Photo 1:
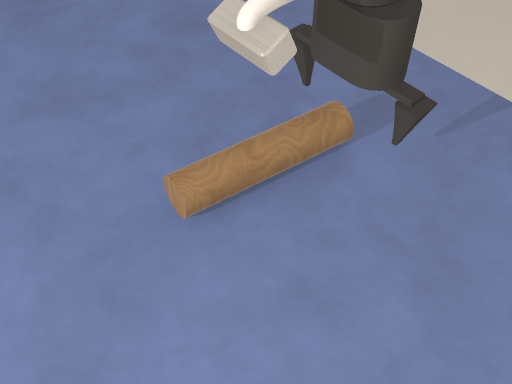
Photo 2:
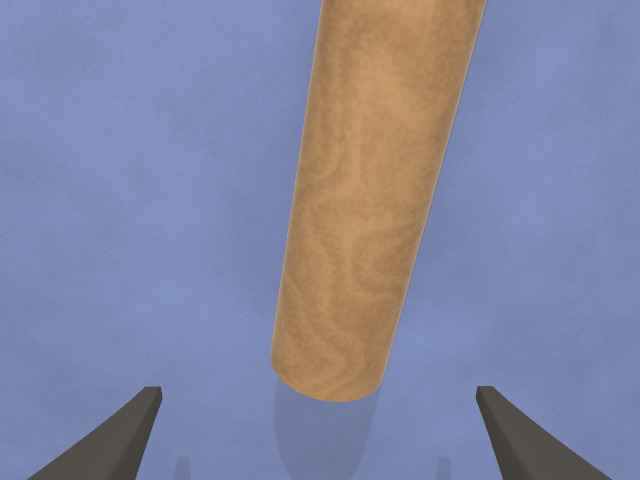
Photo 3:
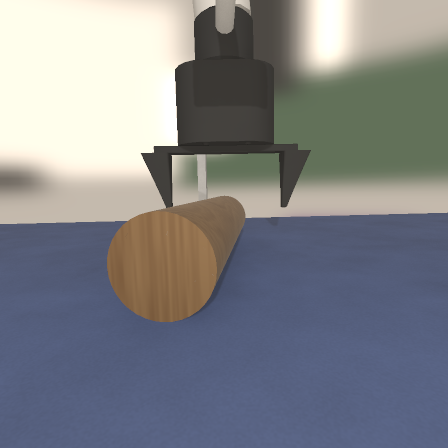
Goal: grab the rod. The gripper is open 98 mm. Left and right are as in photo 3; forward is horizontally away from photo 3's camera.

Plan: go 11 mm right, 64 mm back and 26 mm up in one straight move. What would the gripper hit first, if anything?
Nothing
